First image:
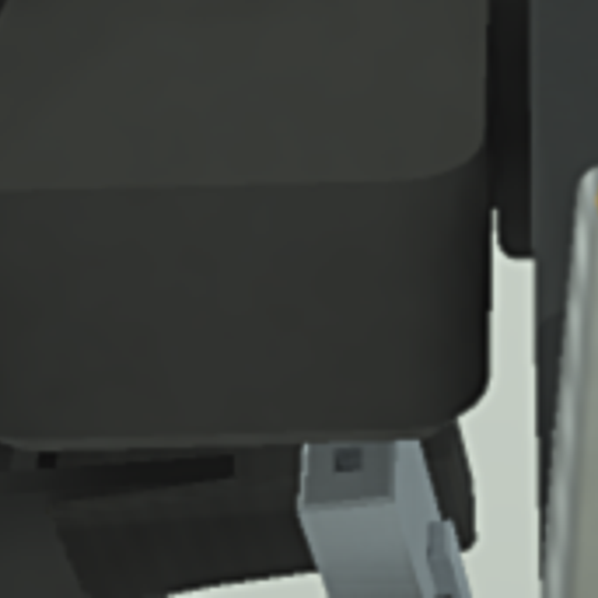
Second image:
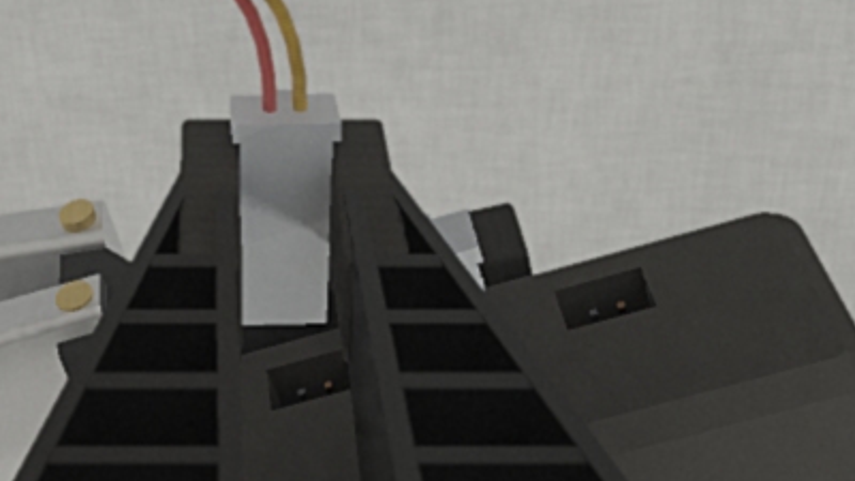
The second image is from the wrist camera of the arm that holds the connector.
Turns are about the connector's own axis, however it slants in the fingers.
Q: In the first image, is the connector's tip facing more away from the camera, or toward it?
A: Toward
